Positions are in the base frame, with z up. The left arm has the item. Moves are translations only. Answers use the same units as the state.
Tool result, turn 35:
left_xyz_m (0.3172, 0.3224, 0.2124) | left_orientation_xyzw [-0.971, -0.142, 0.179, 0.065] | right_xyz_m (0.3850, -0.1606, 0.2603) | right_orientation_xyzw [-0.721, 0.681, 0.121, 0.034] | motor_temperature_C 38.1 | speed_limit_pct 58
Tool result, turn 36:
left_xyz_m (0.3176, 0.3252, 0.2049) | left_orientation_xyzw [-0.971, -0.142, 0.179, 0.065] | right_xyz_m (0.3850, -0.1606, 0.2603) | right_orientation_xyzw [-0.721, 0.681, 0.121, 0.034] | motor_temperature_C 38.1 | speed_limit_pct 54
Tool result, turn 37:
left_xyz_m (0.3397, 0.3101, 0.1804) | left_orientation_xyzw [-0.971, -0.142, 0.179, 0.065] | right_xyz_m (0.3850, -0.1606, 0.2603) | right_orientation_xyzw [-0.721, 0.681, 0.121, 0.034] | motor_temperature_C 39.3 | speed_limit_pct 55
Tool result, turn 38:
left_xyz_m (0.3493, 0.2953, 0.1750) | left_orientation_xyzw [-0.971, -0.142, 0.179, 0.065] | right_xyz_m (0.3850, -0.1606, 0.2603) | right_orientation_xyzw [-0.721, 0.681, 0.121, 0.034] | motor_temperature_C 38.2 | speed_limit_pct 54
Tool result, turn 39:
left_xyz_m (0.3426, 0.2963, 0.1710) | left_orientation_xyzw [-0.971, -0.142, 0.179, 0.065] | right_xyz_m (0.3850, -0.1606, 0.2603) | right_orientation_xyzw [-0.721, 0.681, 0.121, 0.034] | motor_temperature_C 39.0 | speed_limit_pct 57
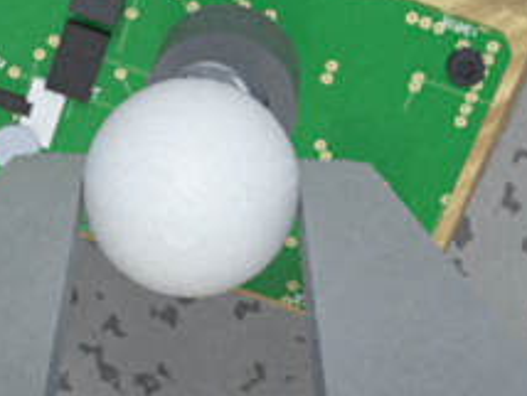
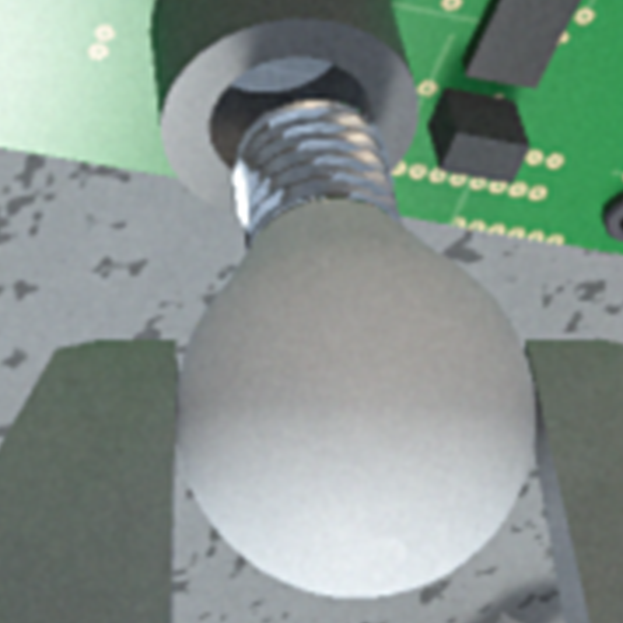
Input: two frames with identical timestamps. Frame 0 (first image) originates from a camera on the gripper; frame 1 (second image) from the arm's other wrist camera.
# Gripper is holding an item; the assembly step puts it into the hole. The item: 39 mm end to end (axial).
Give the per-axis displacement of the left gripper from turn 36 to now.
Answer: (0.0250, -0.0289, -0.0339)
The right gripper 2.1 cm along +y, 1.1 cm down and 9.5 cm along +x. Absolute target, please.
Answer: (0.4800, -0.1396, 0.2493)
